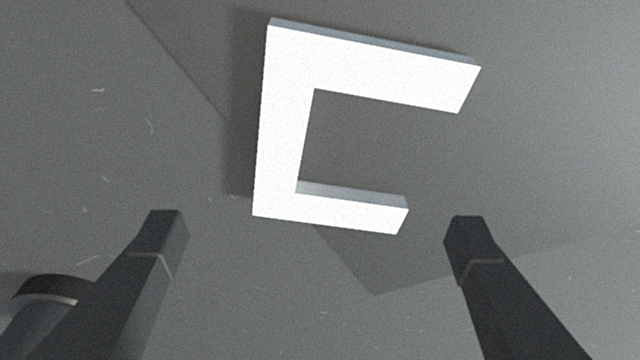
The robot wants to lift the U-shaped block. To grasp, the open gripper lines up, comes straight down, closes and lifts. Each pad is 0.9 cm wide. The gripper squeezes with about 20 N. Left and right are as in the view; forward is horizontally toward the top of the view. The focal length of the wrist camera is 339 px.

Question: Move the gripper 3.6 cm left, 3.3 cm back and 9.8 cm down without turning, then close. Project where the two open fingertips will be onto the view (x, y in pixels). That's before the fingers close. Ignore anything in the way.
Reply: [190, 132] and [320, 135]

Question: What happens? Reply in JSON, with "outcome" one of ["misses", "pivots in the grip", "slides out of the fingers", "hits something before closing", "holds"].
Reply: {"outcome": "holds"}

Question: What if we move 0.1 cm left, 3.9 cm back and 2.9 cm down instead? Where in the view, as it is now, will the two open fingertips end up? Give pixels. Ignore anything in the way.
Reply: [229, 236] and [403, 239]

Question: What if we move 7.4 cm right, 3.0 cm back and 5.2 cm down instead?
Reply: [402, 184] and [562, 187]

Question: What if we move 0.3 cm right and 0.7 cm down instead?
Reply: [203, 205] and [449, 210]

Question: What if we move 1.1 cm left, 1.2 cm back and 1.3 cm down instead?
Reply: [174, 217] and [393, 221]

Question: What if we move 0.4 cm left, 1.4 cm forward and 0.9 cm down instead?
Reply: [170, 165] and [436, 171]

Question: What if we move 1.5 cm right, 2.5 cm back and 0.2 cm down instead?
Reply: [253, 269] and [471, 273]

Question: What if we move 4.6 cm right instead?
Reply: [349, 224] and [610, 230]
